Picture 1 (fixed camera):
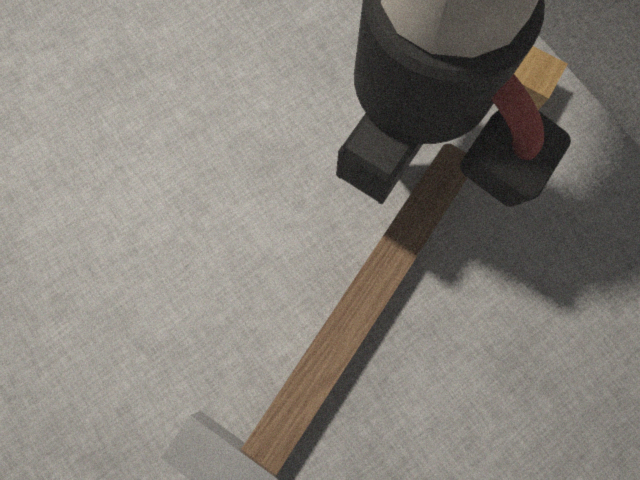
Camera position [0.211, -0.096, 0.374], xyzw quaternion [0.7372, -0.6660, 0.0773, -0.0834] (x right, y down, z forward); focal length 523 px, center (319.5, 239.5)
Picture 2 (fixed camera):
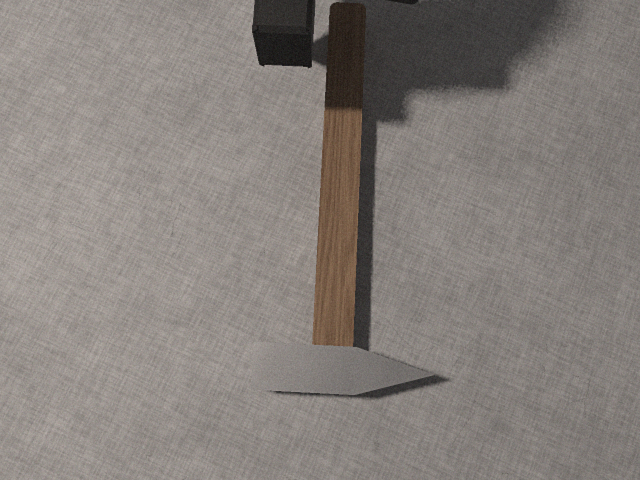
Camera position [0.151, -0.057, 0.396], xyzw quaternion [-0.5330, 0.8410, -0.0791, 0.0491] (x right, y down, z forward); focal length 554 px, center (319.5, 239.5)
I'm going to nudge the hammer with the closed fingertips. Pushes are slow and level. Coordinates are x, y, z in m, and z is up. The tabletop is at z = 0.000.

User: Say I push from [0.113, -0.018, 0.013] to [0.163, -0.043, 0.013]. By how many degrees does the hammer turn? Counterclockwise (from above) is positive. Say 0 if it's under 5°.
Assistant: -30
